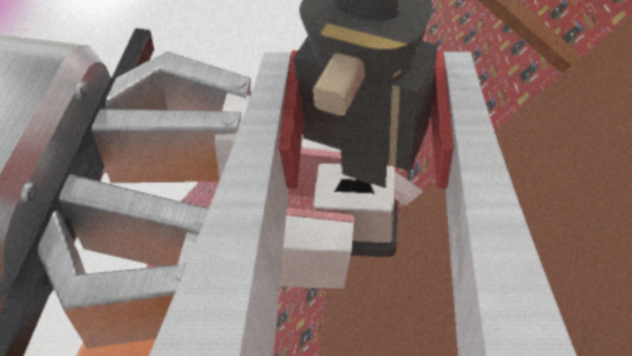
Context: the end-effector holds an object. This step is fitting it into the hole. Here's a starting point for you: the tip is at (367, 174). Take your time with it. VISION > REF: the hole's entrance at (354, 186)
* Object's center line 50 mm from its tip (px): (366, 20)
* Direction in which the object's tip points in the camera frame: [-0.01, 0.69, 0.73]
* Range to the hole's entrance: 17.7 cm
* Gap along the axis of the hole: 0.0227 m
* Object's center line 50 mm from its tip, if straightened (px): (364, 20)
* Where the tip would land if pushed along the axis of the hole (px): (367, 222)
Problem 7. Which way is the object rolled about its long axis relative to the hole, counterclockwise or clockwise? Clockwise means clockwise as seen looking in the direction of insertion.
Clockwise
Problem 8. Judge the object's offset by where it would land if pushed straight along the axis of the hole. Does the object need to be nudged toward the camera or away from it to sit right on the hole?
Away from it
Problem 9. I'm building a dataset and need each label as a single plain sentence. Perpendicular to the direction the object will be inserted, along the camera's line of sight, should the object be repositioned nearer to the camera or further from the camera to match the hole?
It should be repositioned further from the camera.
